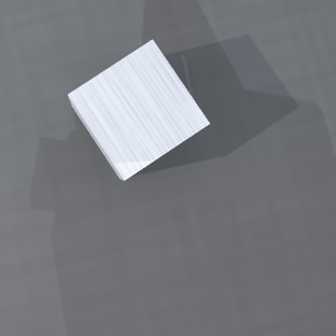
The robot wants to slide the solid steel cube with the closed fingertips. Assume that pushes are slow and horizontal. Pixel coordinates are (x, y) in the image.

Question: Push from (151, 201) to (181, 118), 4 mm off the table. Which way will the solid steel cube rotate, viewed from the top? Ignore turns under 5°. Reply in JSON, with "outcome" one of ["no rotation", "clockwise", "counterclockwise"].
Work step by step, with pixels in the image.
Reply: In the image, it goes mostly up.
The center of mass is at (134, 114).
The push's line passes right of the center of mass.
Pushing up, right of the center of mass, turns it counterclockwise.
Answer: {"outcome": "counterclockwise"}
